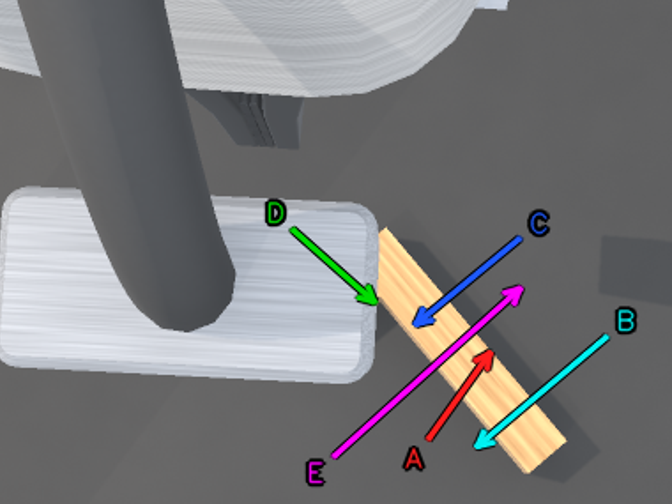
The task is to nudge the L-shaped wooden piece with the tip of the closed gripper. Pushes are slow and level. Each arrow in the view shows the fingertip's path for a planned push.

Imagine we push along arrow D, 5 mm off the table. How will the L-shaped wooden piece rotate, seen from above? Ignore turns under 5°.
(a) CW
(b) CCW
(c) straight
c
